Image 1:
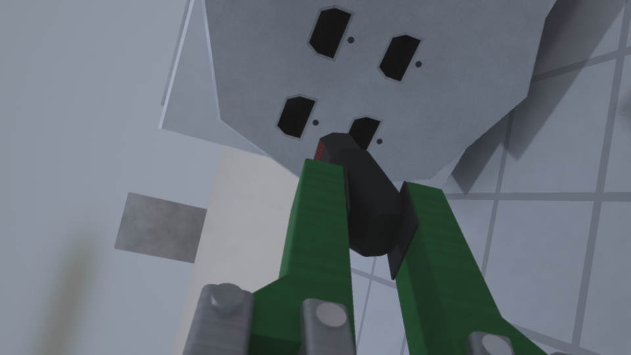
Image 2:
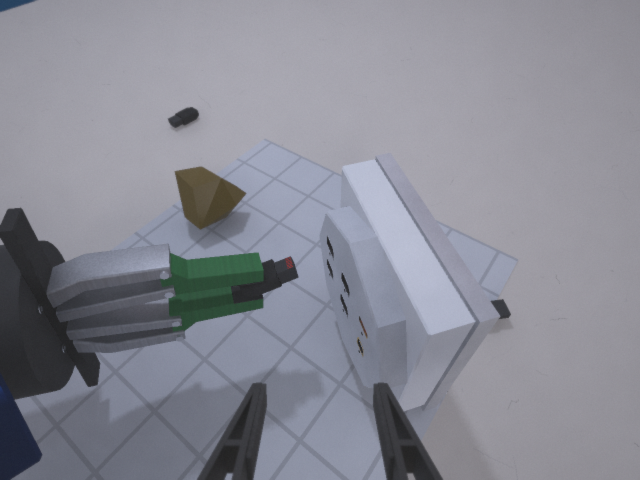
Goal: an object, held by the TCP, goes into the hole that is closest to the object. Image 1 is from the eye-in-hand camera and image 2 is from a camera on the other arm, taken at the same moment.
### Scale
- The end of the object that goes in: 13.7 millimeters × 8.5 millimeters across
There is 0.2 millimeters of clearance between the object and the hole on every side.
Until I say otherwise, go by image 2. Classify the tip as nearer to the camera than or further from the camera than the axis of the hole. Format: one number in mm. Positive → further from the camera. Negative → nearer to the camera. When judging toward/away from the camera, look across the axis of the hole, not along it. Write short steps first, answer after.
Image 2: tip at (294, 265), hole at (330, 246)
Image 1: tip at (328, 152), hole at (294, 116)
Let g be the gap along the axis, d the offset away from image 2's camera, and s the offset downward in image 2
s ≈ 6.0 mm
In image 2 it looks 24.4 mm out along the axis: 0.98 g + 0.19 d = 24.4
In image 1 it looks 12.1 mm out along the axis: 0.45 g + 0.83 d - 0.33 s = 12.1
Solving: g = 24.1 mm, d = 3.9 mm
So: +3.9

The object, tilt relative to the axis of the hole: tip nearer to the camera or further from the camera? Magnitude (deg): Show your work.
If it were straight, the object would be seen about 85° from end-on
It's seen about 94° from end-on
Its back end leans 94 - 85 = 9° further from the camera, so its tip points nearer to the camera
So: 9 degrees nearer

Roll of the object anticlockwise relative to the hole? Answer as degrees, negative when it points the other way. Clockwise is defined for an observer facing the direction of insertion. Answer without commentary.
+7

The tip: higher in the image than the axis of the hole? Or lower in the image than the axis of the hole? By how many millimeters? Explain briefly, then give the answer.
Tip at (294, 265), hole at (330, 246)
Gap along the axis ≈ 24.1 mm
Pushed straight in, it lands at (331, 256)
Its miss has a component of 9.5 px toward the bottom of the picture
Scale that way ≈ 1.59 px/mm
Offset = 9.5 / 1.59 = 6.0 mm
So: 6.0 mm lower

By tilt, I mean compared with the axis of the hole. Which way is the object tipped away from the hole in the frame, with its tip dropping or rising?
rising

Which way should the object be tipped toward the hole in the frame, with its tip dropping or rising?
dropping
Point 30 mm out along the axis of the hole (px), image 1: (306, 165)
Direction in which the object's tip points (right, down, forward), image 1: [-0.33, -0.58, 0.75]
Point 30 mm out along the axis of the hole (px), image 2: (283, 258)
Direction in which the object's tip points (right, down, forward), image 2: [0.93, -0.37, 0.01]
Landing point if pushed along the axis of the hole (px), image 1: (317, 115)

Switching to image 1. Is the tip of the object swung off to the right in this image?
No.

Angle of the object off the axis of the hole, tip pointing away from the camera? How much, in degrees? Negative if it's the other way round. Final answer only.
-7

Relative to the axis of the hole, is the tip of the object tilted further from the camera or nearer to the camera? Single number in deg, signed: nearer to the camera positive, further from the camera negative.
+7
